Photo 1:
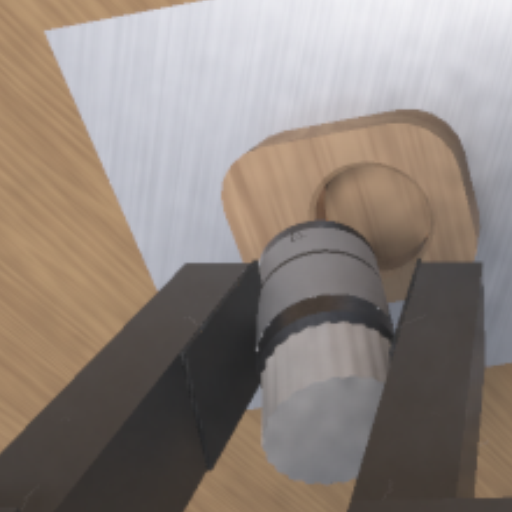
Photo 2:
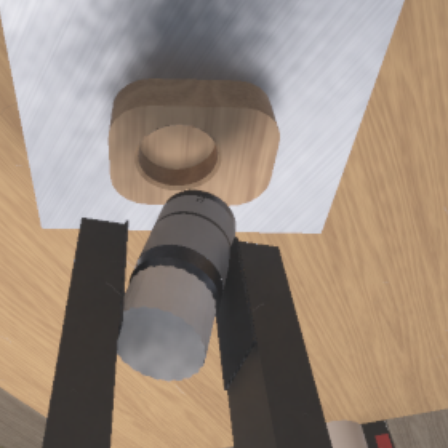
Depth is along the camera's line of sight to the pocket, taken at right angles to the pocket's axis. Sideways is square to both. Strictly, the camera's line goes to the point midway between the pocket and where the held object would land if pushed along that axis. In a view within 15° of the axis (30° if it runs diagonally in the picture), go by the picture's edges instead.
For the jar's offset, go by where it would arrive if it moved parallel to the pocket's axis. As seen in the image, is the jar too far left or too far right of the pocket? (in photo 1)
Too far left
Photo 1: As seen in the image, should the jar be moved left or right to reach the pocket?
Right
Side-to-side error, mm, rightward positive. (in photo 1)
-5 mm
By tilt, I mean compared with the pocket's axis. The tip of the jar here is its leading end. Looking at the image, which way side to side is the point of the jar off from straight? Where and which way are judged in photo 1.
Left
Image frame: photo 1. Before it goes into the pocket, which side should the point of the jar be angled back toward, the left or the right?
It should be angled back toward the right.
